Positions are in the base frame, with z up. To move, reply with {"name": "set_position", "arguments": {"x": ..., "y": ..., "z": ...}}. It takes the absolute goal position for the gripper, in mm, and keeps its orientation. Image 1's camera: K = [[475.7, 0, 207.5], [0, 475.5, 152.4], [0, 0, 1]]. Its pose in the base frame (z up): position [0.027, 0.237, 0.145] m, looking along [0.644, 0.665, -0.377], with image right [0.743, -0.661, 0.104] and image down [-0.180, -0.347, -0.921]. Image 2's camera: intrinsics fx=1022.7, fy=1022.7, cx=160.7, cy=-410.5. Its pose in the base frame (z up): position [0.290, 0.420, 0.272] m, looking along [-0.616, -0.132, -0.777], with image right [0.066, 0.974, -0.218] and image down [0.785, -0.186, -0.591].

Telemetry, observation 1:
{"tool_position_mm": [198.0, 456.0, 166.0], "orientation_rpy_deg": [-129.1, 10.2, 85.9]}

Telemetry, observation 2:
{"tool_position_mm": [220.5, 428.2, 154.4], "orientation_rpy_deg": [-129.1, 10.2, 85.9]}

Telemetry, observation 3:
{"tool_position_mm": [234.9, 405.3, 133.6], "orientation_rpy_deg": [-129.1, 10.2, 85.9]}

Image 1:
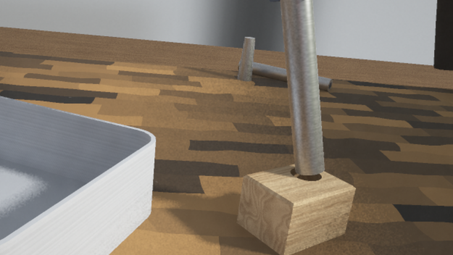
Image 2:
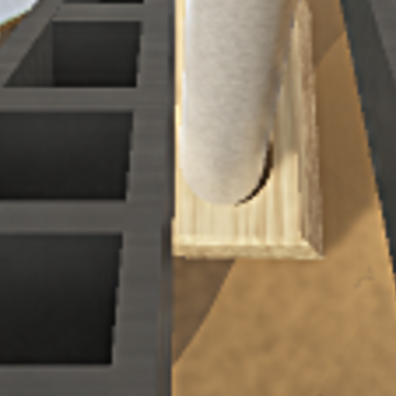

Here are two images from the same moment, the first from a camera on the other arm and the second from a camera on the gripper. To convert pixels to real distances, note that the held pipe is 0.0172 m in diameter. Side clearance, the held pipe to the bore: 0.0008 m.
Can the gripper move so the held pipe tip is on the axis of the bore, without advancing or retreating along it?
{"name": "set_position", "arguments": {"x": 233.6, "y": 406.5, "z": 133.6}}

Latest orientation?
[-129.1, 10.2, 85.9]
